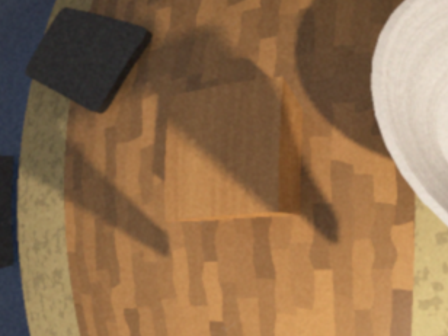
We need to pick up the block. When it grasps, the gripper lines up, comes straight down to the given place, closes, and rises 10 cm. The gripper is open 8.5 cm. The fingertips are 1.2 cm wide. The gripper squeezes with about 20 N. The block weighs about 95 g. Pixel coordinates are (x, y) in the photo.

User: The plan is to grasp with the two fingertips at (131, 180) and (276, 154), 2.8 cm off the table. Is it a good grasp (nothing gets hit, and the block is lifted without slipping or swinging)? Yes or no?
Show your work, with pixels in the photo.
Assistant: Way in: a finger hits the block at (267, 133).
Answer: No
